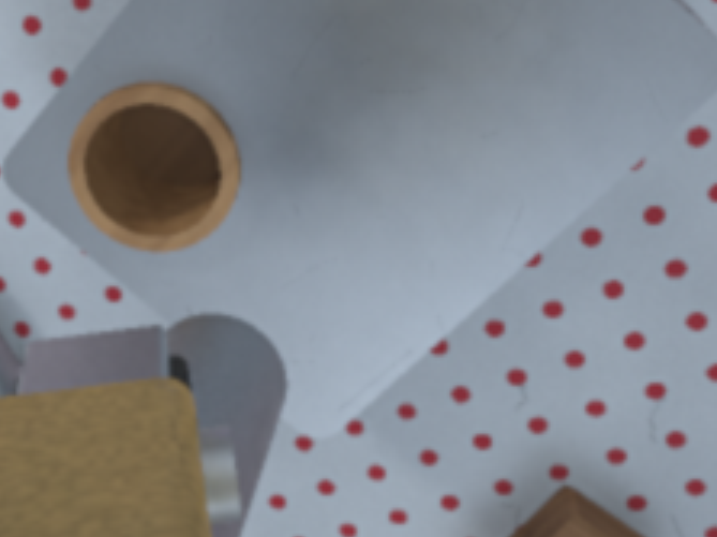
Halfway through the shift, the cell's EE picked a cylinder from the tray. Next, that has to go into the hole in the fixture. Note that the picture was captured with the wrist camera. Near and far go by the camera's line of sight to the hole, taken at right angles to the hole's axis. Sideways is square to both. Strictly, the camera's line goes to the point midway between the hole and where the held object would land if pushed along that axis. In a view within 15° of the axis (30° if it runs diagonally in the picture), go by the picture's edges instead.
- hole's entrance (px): (151, 171)
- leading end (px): (216, 380)
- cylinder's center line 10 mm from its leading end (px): (199, 415)
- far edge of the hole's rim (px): (125, 229)
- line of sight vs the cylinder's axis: 25°
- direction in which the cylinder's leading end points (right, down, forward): [0.25, -0.26, 0.93]
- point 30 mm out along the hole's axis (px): (97, 252)
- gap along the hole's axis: 35.7 mm
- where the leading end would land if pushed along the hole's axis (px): (257, 261)
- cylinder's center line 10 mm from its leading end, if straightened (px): (200, 424)
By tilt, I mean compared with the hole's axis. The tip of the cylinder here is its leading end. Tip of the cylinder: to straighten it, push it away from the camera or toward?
Toward
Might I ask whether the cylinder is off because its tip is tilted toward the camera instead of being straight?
No
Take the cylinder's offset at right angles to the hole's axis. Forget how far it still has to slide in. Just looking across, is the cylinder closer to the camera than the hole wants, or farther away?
farther away
